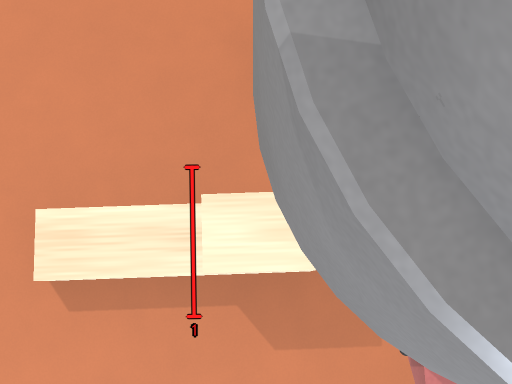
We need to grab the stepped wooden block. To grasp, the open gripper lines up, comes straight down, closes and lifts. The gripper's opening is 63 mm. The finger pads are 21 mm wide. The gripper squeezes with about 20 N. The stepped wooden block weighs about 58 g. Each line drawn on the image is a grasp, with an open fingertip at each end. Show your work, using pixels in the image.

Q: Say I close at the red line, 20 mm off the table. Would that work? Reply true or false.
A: Open fingertips: (191, 167) and (194, 316)
Way in: clear.
The fingers overlap it by 21 mm from their tips.
Width at the pads: 29 mm
Once gripped, the pads press on it head-on.
Weight: about 58 g
Center of mass: (203, 238), 3 mm horizontally from the middle of where it's gripped
The pads can hold that.
Answer: true
